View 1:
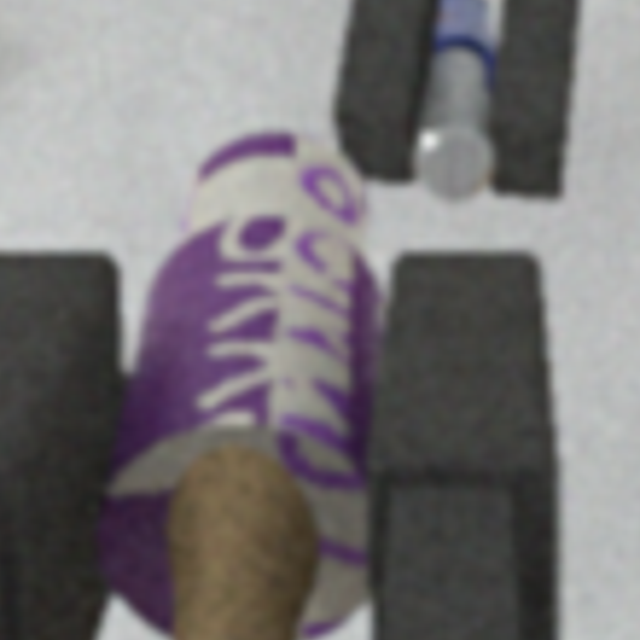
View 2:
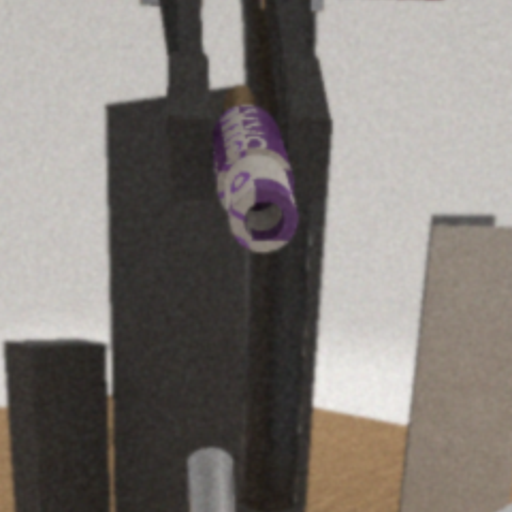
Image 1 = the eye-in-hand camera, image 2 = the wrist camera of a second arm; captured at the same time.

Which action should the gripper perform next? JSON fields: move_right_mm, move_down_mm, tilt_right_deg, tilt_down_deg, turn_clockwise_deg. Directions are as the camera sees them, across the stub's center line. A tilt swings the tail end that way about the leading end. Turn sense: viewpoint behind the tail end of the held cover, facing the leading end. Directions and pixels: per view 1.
{"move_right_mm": 11.7, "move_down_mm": 4.9, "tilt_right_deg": -2, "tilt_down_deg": -19, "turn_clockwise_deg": 0}
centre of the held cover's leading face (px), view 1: x=276, y=209
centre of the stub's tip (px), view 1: x=454, y=165
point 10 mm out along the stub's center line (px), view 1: x=453, y=186
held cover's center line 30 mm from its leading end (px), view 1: x=248, y=501
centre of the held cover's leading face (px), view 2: x=264, y=221
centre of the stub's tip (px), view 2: x=210, y=455
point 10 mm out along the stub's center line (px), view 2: x=207, y=401
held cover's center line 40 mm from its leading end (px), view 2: x=243, y=130
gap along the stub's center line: 44.1 mm
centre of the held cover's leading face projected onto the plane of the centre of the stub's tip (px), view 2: x=283, y=439
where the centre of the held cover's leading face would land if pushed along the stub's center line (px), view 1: x=325, y=112

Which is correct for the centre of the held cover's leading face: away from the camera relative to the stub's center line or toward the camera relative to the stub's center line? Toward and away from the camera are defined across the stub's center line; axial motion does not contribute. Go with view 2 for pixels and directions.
toward

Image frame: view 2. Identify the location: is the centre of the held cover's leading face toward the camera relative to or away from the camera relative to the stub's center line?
toward
